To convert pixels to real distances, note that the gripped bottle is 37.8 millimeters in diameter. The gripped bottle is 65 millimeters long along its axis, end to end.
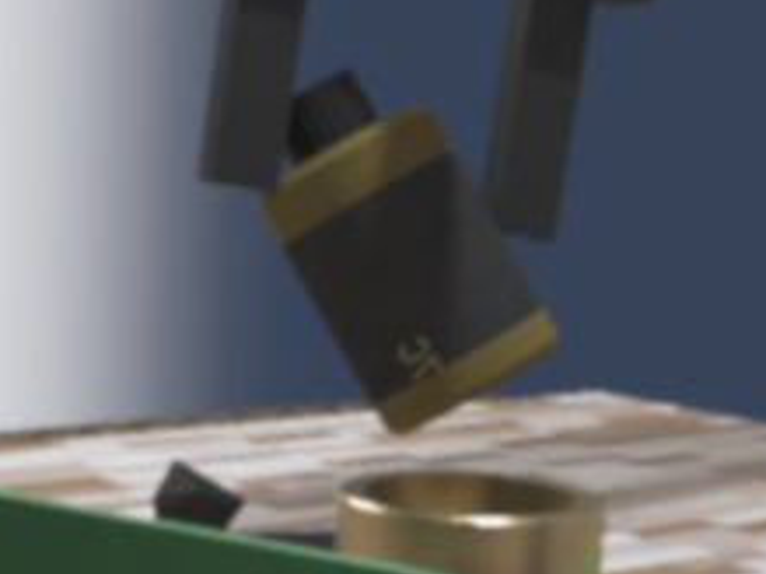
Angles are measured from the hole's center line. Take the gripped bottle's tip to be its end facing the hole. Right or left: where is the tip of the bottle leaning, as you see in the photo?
right
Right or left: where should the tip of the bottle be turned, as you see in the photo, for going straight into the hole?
left
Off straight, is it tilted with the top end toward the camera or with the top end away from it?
Top away
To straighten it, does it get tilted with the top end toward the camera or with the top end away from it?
Top toward
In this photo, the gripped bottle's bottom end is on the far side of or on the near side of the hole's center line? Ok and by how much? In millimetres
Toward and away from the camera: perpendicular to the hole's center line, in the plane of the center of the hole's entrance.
Can't tell exactly from this view: probably between 13.0 mm to the near side and 3.0 mm to the far side. A closer look or another angle would help.
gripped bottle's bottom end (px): (477, 392)
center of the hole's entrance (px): (472, 493)
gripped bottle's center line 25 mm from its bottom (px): (412, 278)
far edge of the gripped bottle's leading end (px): (480, 384)
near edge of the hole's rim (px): (471, 514)
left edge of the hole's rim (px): (364, 488)
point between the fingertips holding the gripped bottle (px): (379, 211)
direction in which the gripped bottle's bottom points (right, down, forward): [0.49, 0.86, 0.13]
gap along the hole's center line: 19.9 mm
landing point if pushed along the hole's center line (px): (471, 493)
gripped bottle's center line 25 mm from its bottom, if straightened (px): (484, 261)
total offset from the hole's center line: 0.2 mm
